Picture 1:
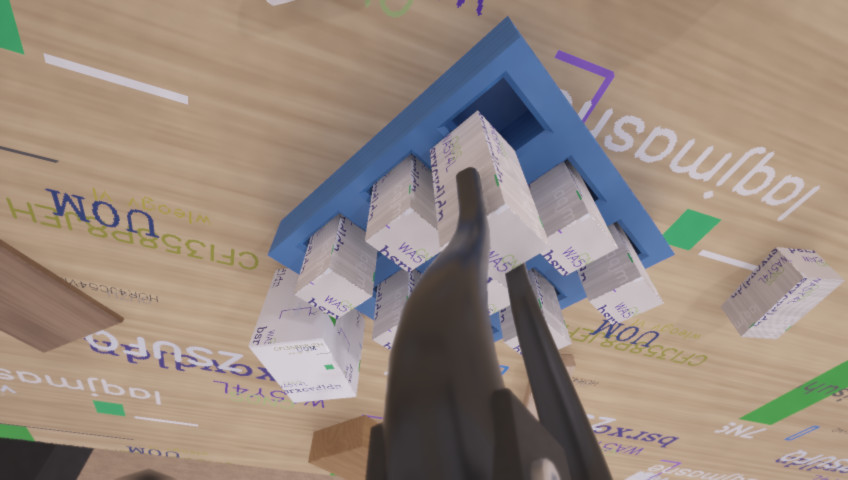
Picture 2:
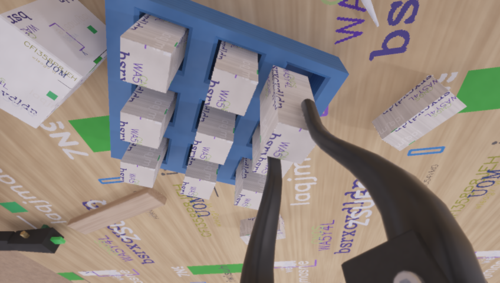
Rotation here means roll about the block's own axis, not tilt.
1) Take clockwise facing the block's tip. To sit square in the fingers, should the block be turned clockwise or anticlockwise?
anticlockwise
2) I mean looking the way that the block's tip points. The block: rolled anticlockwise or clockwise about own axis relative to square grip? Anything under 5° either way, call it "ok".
anticlockwise
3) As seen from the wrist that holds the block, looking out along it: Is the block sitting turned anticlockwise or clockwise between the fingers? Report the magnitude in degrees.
12° anticlockwise
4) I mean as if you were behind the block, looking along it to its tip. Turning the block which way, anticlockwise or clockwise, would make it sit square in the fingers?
clockwise
